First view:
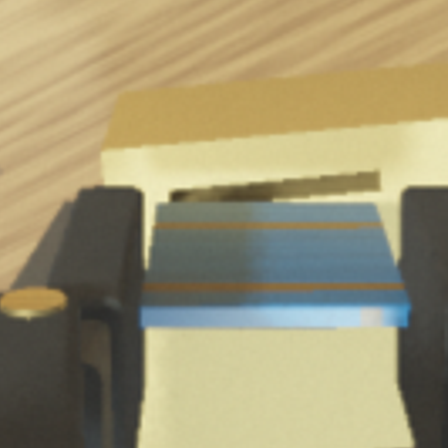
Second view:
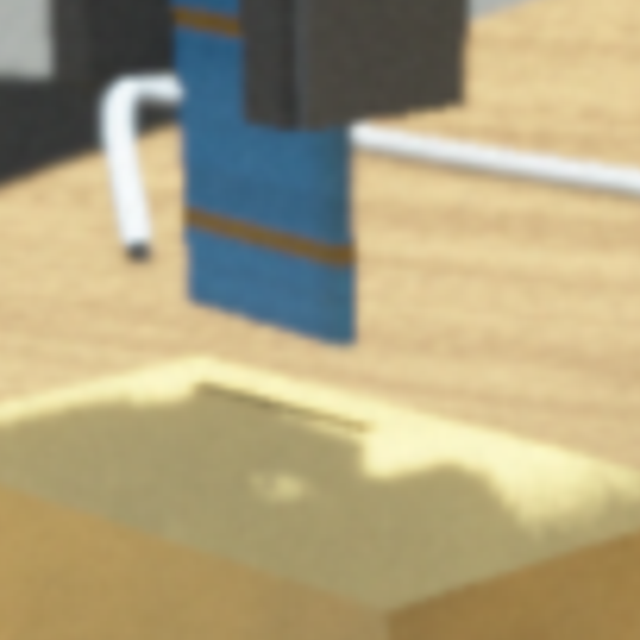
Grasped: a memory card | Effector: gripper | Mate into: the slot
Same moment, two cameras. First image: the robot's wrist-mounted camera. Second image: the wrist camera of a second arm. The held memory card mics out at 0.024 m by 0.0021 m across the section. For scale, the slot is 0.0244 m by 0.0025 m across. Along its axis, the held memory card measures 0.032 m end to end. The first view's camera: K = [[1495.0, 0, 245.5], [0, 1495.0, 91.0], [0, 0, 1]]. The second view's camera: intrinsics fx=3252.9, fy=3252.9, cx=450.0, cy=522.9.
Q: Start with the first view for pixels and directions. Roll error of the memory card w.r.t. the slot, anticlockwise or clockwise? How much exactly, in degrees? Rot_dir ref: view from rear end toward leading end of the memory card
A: clockwise, 5 degrees

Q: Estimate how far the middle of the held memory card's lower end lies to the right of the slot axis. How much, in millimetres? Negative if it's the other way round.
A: -1.2

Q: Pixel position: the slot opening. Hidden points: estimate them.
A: [274, 190]

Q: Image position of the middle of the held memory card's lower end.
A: [265, 211]

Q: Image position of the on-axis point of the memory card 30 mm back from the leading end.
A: [274, 309]

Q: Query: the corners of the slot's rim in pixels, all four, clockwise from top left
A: [167, 190], [380, 170], [381, 191], [169, 210]

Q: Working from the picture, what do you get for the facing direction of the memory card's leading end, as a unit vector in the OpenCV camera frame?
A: [-0.01, -0.22, 0.98]

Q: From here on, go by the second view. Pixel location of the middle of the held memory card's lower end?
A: [270, 324]

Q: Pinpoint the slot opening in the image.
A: [281, 405]

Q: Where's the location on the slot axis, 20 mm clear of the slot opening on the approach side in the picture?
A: [275, 190]

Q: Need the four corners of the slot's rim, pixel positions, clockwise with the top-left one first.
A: [186, 385], [206, 380], [382, 427], [362, 432]

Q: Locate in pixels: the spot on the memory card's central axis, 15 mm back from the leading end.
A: [264, 162]

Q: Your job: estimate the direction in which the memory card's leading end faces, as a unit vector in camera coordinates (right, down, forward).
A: [0.02, 0.95, 0.30]

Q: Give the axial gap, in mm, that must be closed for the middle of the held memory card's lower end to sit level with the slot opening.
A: 7.4 mm

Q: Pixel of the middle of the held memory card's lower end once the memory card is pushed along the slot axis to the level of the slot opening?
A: [272, 403]

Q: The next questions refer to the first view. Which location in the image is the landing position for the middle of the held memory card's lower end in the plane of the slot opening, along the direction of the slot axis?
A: [264, 192]
